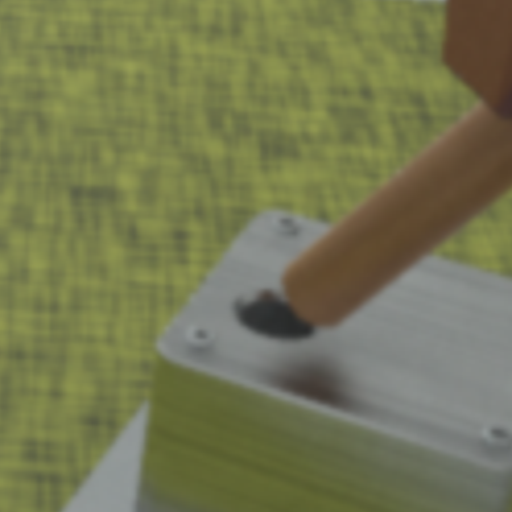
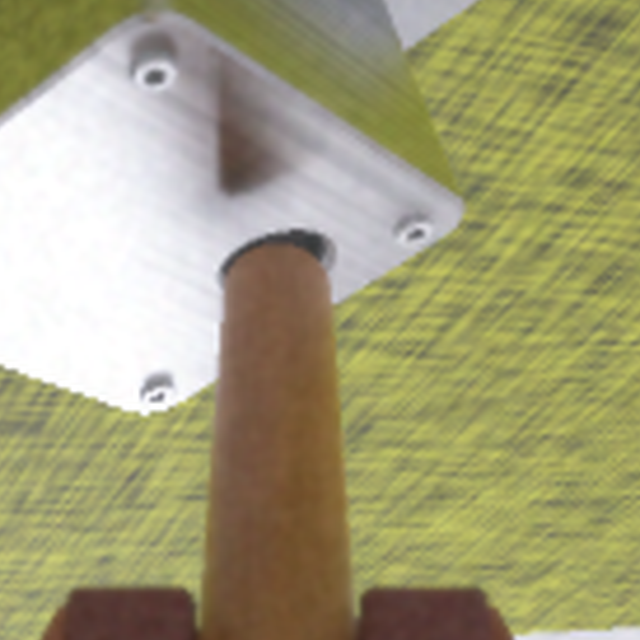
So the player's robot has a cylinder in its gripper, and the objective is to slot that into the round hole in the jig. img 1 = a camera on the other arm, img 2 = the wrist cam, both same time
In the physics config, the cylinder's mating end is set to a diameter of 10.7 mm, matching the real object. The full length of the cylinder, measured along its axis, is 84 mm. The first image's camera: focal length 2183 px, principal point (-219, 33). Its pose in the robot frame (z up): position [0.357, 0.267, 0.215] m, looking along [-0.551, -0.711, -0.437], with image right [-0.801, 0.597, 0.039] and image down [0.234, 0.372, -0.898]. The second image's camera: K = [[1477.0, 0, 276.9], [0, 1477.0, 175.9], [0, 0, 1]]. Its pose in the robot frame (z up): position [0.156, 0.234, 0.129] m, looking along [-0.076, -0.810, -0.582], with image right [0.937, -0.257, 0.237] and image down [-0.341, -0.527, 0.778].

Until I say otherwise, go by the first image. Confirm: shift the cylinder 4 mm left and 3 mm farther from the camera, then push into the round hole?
Not yet. Swing the cylinder's back end 28.4° left and 18.2° farther from the camera, pivoting on its tip. Then make that move, and guide it straight in.
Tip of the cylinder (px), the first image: (311, 296)
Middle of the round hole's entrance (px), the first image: (278, 314)
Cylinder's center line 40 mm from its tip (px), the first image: (498, 144)
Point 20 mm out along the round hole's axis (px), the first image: (299, 191)
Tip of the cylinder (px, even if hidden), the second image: (277, 289)
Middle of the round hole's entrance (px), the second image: (277, 266)
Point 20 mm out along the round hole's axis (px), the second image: (327, 437)
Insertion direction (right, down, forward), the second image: [-0.24, -0.78, 0.58]
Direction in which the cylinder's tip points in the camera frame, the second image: [0.00, -0.38, 0.92]
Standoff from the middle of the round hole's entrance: 6 mm
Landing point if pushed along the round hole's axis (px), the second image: (264, 244)
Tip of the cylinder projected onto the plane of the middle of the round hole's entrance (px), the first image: (305, 330)
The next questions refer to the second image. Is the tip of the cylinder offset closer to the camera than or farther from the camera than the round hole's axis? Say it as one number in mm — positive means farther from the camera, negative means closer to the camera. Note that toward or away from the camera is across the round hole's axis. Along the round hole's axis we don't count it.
-5
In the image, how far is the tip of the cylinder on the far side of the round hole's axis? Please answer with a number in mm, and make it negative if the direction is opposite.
-5
